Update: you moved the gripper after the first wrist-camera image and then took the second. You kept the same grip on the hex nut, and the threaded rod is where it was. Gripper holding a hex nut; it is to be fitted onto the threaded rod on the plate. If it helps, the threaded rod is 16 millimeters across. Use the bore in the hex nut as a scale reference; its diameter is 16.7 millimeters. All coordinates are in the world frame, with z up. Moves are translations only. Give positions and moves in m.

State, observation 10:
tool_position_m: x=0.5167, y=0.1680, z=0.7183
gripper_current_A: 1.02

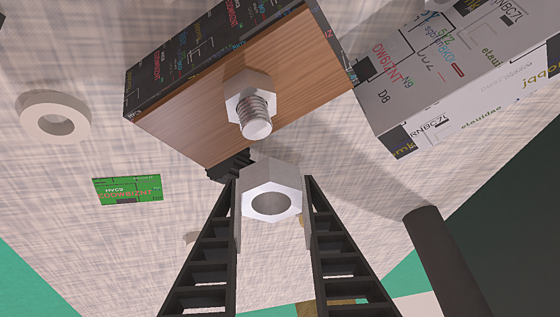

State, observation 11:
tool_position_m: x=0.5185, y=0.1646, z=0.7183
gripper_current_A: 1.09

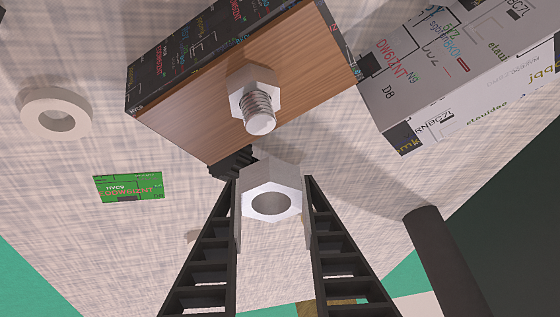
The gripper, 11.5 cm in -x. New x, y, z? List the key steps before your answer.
Now at x=0.5185, y=0.1646, z=0.7183
Move by x=-0.1150, y=0.0000, z=0.0000
x: 0.5185 - 0.1150 = 0.4035
y: 0.1646 + 0.0000 = 0.1646
z: 0.7183 + 0.0000 = 0.7183
Answer: x=0.4035, y=0.1646, z=0.7183
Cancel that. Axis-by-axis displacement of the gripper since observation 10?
x=0.0018, y=-0.0034, z=0.0000
